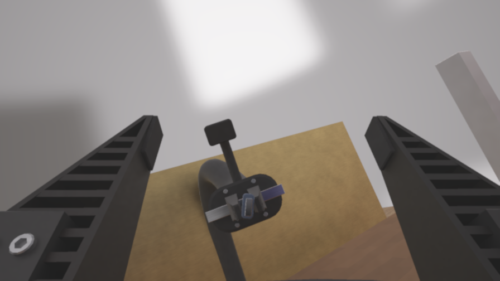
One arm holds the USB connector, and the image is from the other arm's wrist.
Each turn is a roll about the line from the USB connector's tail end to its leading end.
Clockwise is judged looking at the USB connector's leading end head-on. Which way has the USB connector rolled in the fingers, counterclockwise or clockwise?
Clockwise
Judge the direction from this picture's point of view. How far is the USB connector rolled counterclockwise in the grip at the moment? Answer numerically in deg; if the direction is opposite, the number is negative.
-25
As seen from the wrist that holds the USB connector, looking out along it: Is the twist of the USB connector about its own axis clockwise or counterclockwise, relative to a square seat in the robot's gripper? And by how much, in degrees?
25 deg counterclockwise
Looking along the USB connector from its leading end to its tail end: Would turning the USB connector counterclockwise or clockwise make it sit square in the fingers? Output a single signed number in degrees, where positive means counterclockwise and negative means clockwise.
+25
